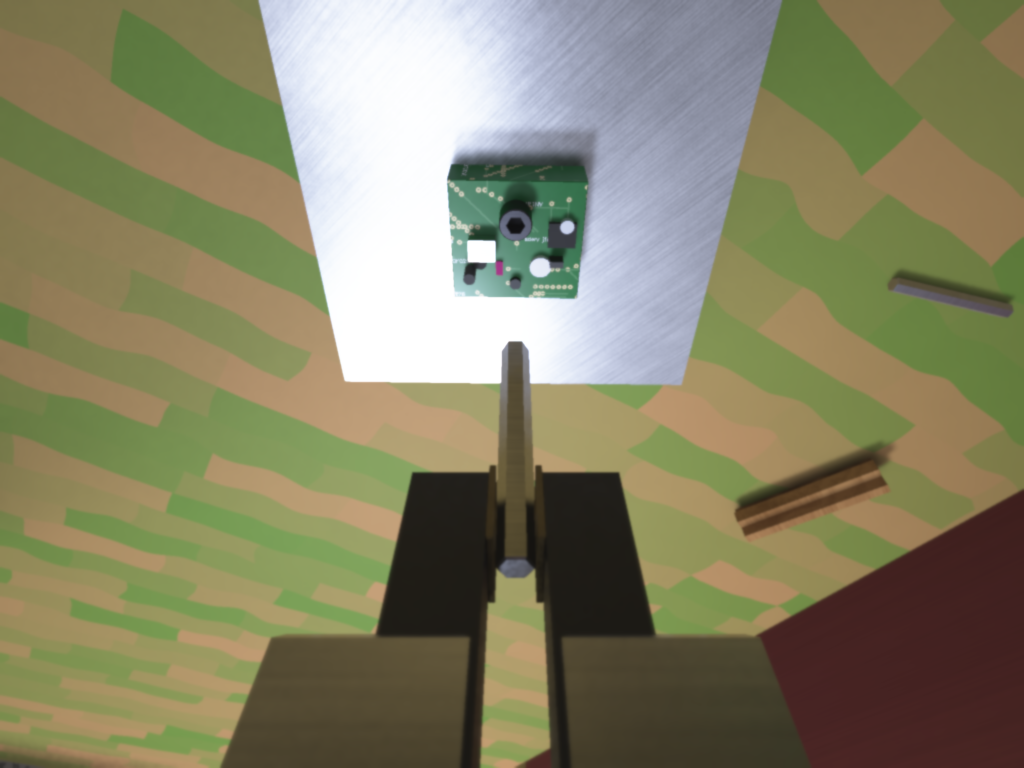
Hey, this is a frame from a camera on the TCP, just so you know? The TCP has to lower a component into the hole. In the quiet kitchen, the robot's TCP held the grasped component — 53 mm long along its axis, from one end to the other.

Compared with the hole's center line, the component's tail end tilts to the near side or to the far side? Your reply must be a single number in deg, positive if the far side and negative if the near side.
0

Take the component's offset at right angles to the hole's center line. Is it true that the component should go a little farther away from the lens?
Yes

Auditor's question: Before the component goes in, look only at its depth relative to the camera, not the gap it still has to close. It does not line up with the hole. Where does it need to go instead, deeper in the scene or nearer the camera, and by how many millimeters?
Deeper in the scene, 4 mm
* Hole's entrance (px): (515, 225)
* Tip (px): (515, 349)
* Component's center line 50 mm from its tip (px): (515, 548)
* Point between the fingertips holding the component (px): (515, 497)
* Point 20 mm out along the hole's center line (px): (515, 254)
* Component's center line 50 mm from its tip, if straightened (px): (514, 548)
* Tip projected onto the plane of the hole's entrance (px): (515, 215)
